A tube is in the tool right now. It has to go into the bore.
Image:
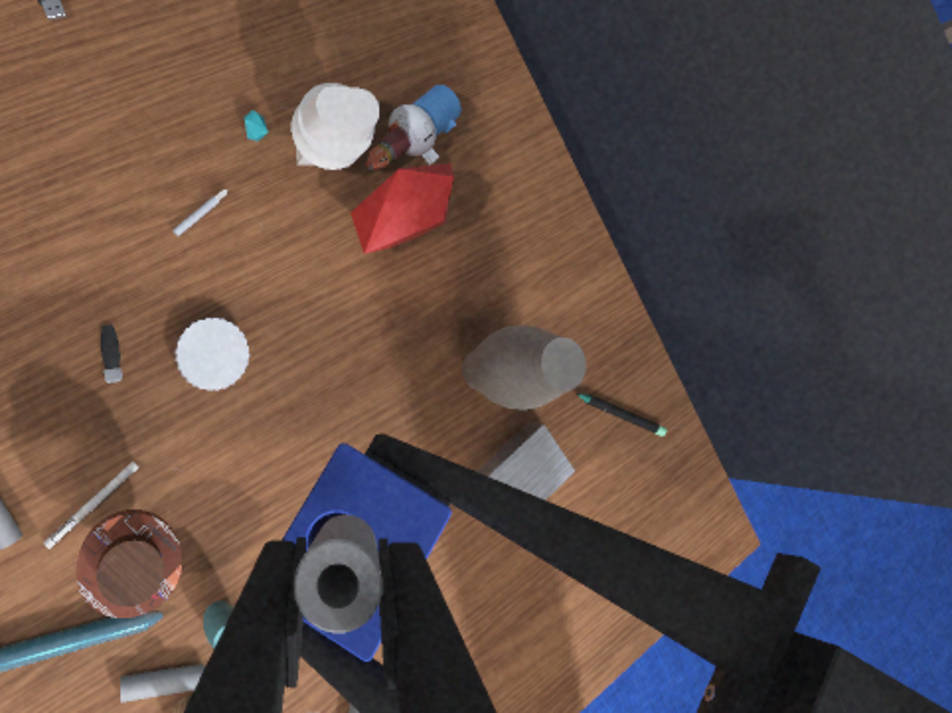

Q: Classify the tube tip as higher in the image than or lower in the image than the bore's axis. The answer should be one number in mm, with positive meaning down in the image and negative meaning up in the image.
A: -0.5
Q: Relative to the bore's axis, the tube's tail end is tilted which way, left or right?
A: left
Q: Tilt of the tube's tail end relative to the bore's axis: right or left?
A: left
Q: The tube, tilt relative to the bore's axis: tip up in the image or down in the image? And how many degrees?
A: 1° up
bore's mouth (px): (337, 543)
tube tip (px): (346, 545)
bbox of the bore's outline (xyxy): [307, 513, 366, 575]
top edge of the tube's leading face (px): (346, 514)
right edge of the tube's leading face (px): (376, 546)
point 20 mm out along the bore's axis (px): (336, 552)
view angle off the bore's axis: 5°
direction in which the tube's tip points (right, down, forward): [0.03, 0.20, 0.98]
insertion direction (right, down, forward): [0.00, 0.22, 0.97]
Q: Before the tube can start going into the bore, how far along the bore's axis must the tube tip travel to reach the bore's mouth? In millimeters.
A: Unclear when looking along the axis: roughly 0 to 13 mm. A look from the side would help.
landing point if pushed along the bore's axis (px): (346, 541)
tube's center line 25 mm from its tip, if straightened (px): (347, 558)
